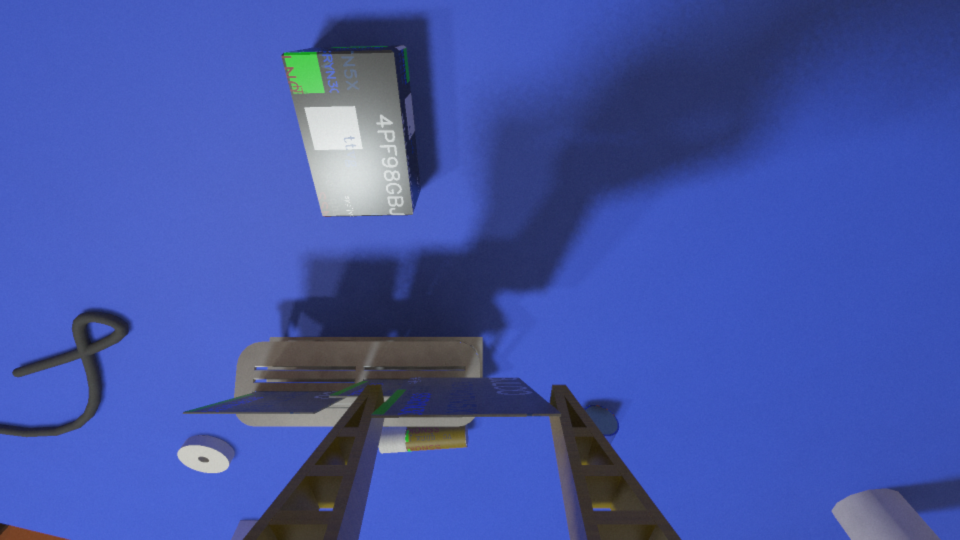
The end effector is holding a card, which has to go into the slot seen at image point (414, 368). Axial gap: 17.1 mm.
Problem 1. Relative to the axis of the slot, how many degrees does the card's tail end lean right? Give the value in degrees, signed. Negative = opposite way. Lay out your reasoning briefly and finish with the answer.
Leading end at x=464, y=378
50 mm back along its center line: x=465, y=394
If it were straight, that would be at x=461, y=394
The difference has a component of 4.8 px right
At about 2.67 px/mm, that's 4.8 / 2.67 = 1.8 mm
Its tail end leans asin(1.8 / 50) = 2° that way, so its leading end points left
Answer: +2
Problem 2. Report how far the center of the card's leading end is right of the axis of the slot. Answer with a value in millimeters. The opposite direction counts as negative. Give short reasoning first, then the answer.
Leading end at x=464, y=378, slot at x=414, y=368
Gap along the axis ≈ 17.1 mm
Pushed straight in, it lands at x=465, y=374
Its miss has a component of 51.5 px right
Scale that way ≈ 1.84 px/mm
Offset = 51.5 / 1.84 = 28.0 mm
Answer: +28.0
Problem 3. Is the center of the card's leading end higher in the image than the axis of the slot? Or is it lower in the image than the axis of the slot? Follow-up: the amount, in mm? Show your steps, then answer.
Leading end at x=464, y=378, slot at x=414, y=368
Gap along the axis ≈ 17.1 mm
Pushed straight in, it lands at x=465, y=374
Its miss has a component of 6.2 px down in the image
Scale that way ≈ 1.88 px/mm
Offset = 6.2 / 1.88 = 3.3 mm
Answer: Lower, 3.3 mm
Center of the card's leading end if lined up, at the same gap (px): x=409, y=371
